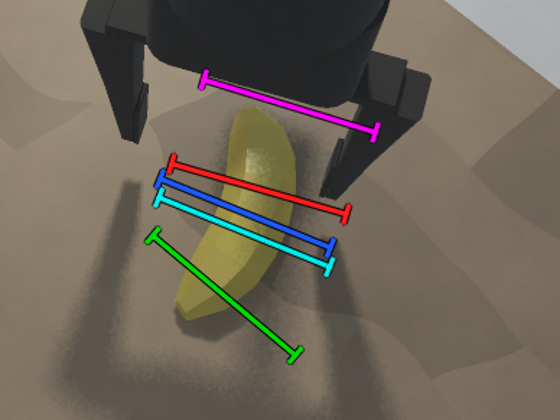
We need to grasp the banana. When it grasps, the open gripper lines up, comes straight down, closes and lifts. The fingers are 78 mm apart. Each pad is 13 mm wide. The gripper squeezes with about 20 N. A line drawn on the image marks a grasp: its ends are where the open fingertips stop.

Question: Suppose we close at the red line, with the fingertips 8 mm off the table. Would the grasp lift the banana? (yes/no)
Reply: yes
